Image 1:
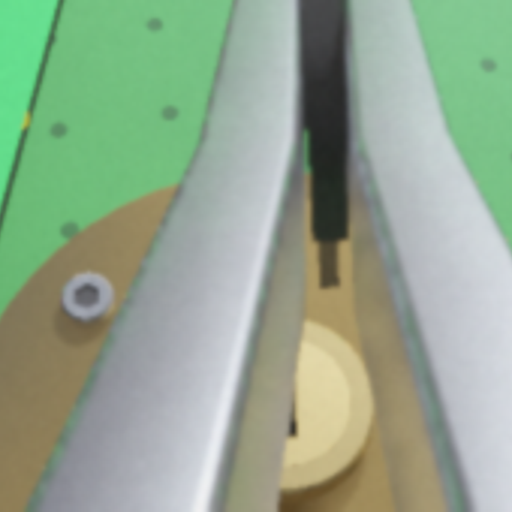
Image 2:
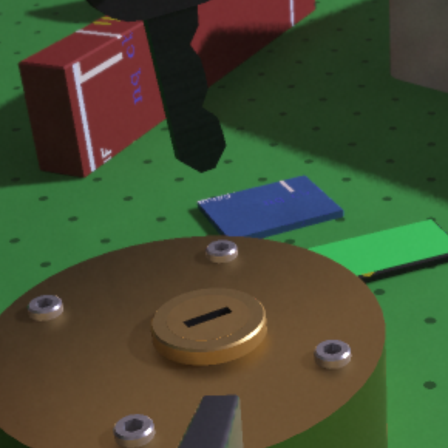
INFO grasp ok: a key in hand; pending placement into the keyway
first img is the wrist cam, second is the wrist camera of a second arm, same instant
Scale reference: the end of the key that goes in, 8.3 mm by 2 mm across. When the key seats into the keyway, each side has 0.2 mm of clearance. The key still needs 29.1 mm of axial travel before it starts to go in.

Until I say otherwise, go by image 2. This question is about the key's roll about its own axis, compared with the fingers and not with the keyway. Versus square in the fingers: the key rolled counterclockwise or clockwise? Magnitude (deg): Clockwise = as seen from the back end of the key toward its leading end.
1 degree counterclockwise
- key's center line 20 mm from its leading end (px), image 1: (325, 166)
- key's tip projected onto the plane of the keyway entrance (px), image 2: (223, 322)
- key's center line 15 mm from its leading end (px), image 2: (185, 78)

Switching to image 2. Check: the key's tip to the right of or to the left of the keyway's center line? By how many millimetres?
3 mm right
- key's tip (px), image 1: (328, 260)

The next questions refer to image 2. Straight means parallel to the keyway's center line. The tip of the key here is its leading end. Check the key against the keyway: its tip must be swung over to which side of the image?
Left

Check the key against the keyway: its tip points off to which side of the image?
Right
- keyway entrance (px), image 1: (286, 400)
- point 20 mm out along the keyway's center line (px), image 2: (195, 214)
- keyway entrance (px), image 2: (208, 317)

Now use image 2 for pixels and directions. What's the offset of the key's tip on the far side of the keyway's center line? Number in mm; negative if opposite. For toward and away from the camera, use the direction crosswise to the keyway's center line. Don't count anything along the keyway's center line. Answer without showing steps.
-2
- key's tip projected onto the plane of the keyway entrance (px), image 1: (314, 387)
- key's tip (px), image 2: (205, 168)

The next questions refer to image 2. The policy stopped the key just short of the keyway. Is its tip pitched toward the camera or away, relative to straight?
Its tip is pitched toward the camera.
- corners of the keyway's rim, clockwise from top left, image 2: (182, 322), (227, 306), (233, 312), (188, 328)

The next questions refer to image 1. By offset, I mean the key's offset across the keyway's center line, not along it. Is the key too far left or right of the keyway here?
right

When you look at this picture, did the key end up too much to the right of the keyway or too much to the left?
right
